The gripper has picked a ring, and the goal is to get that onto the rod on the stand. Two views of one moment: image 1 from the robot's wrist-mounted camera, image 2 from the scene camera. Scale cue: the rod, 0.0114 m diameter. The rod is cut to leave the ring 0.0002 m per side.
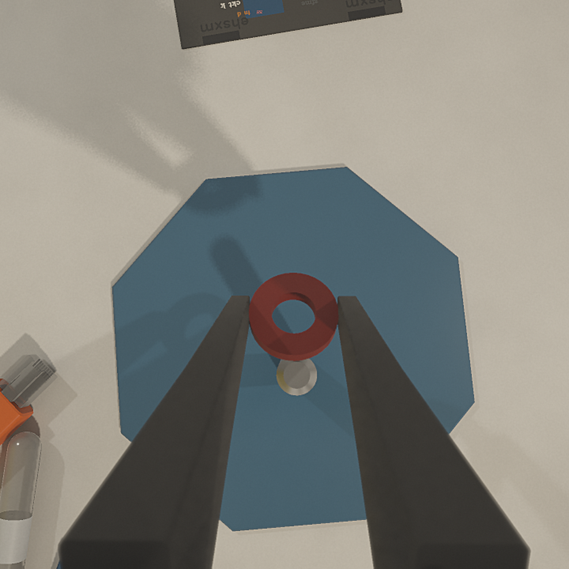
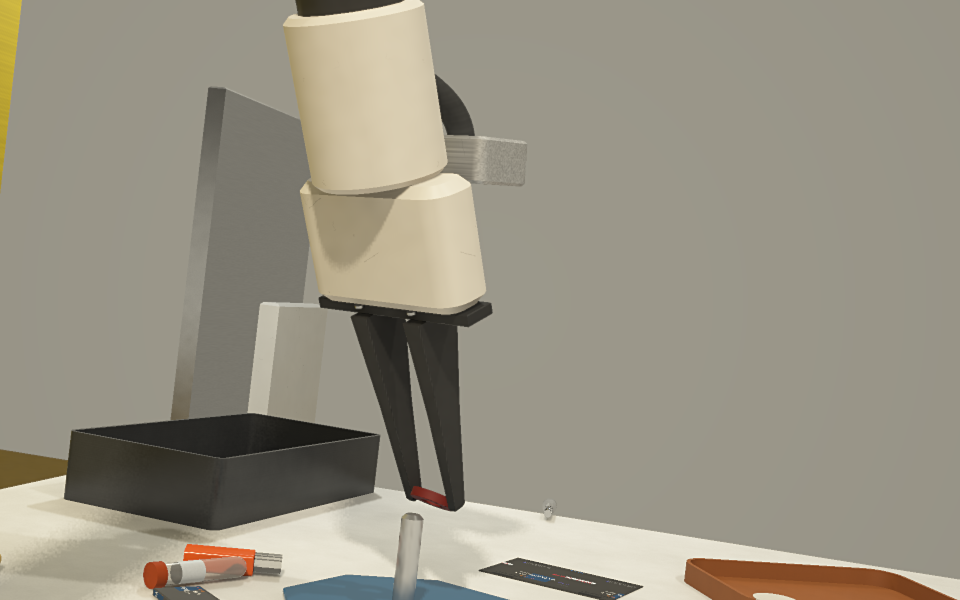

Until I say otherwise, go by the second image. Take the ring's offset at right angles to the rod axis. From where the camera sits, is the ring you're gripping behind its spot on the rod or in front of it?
Behind

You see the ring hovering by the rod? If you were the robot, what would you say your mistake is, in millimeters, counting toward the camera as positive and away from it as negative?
-12.5 mm

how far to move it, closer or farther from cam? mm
closer, 12.5 mm

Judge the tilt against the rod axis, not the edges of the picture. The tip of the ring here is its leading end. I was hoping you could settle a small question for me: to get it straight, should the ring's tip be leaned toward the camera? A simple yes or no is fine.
No

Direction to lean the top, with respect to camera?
Toward the camera.

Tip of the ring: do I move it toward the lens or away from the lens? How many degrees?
Away from the lens, 16°

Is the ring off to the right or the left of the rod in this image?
The right

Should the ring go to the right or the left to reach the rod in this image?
The left

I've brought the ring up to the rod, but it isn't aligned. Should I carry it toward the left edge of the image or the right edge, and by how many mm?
The left edge, 8.8 mm

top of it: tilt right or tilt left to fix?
left

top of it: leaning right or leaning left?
right
